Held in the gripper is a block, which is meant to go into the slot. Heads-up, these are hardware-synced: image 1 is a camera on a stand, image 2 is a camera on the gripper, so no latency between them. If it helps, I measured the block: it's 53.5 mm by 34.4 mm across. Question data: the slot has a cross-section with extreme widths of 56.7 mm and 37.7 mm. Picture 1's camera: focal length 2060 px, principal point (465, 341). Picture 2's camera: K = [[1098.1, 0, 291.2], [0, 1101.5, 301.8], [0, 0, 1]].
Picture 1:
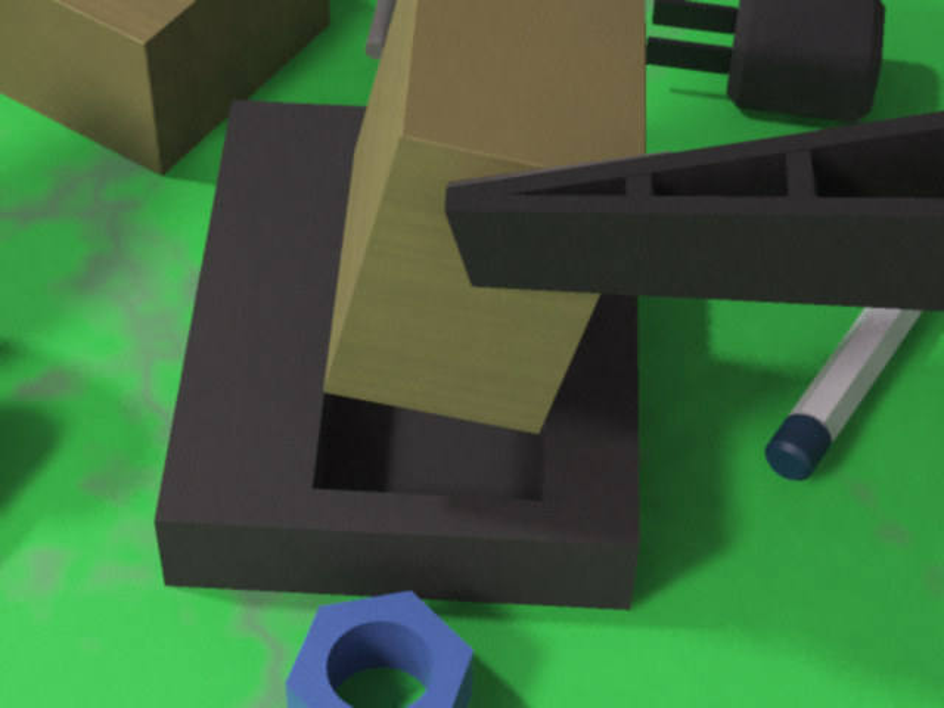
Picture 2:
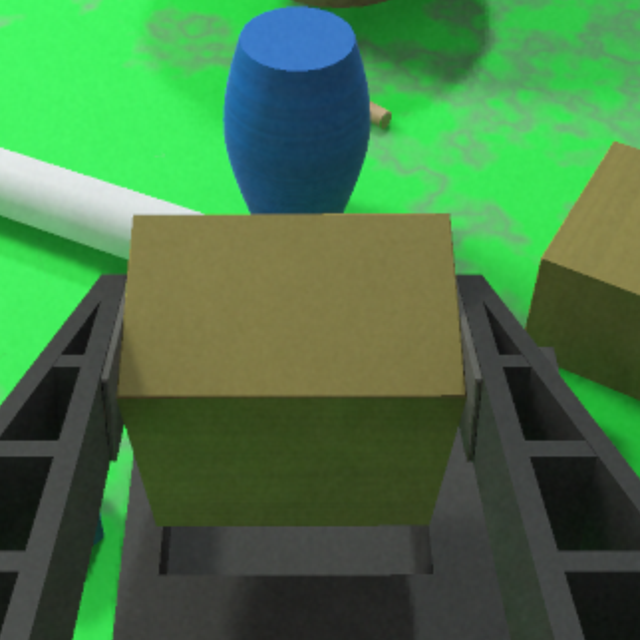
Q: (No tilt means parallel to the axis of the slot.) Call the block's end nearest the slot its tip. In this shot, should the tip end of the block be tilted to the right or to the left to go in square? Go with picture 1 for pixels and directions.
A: It should be tilted to the right.
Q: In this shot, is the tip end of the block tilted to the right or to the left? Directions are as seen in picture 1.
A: It's tilted to the left.
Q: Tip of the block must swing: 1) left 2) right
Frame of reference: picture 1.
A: 2
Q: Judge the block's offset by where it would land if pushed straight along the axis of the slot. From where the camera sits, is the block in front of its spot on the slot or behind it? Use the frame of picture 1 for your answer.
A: in front
